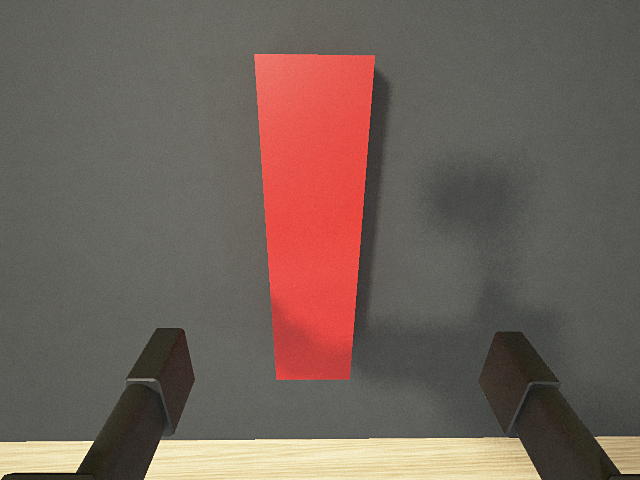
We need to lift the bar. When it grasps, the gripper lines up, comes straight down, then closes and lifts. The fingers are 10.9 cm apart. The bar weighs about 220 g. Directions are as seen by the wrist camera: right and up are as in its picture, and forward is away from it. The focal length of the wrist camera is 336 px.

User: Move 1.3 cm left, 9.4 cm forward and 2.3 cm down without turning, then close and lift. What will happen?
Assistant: It's held firmly, and lifts cleanly.

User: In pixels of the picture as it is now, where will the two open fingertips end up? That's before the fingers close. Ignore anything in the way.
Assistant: [226, 341] and [394, 343]

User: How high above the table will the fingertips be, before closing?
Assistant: 1.2 cm
